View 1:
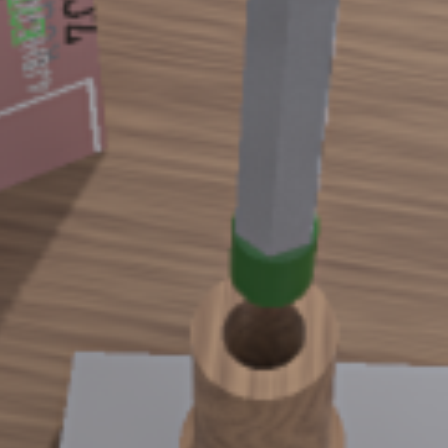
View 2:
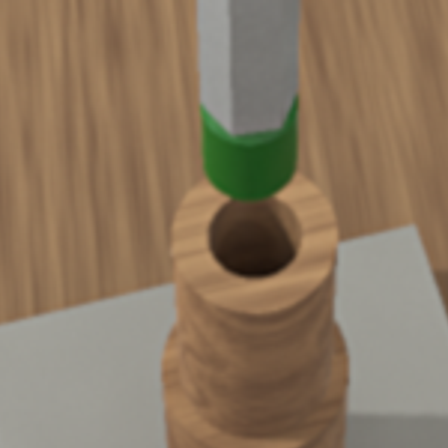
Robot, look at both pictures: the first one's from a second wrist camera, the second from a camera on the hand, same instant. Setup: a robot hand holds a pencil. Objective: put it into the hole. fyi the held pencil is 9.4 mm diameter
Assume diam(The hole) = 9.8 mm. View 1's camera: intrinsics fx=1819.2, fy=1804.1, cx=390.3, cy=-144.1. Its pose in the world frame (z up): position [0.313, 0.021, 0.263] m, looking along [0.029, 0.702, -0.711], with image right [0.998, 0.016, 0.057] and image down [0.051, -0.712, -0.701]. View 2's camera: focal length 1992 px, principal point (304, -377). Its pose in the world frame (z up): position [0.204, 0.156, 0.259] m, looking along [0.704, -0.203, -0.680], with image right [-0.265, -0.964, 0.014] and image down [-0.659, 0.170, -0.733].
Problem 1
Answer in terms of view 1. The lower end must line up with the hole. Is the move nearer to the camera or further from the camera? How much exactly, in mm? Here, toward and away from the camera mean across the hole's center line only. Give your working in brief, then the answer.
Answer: View 1: lower end at (271, 275), hole at (264, 332)
View 2: lower end at (250, 165), hole at (254, 235)
Let g be the gap along the axis, d the offset away from view 1's camera, and s the offset to the right in view 1
s ≈ 0.7 mm
In view 1 it looks 6.2 mm out along the axis: 0.5 g + 0.87 d = 6.2
In view 2 it looks 6.6 mm out along the axis: 0.5 g - 0.25 d + 0.83 s = 6.6
Solving: g = 12.1 mm, d = 0.2 mm
Answer: 0.2 mm nearer

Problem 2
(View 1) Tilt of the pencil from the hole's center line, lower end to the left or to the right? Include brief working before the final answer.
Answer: Lower end at (271, 275)
30 mm back along its center line: (284, 117)
If it were straight, that would be at (274, 115)
The difference has a component of 10.0 px to the right
At about 10.04 px/mm, that's 10.0 / 10.04 = 1.0 mm
Its back end leans asin(1.0 / 30) = 2° that way, so its lower end points to the left
Answer: left

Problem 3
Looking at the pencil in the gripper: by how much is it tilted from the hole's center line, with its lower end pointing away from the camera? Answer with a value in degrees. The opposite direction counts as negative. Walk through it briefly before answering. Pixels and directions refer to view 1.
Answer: If it were straight, the pencil would be seen about 31° from end-on
It's seen about 31° from end-on
Its back end leans 31 - 31 = 0°
Answer: 0
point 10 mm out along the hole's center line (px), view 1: (265, 287)
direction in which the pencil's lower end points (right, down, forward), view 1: [-0.09, 0.69, 0.71]
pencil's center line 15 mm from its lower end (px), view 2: (249, 73)
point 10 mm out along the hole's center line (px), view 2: (254, 182)
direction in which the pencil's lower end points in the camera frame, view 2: [-0.01, 0.76, 0.65]
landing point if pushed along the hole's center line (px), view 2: (250, 230)
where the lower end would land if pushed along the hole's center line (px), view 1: (270, 330)
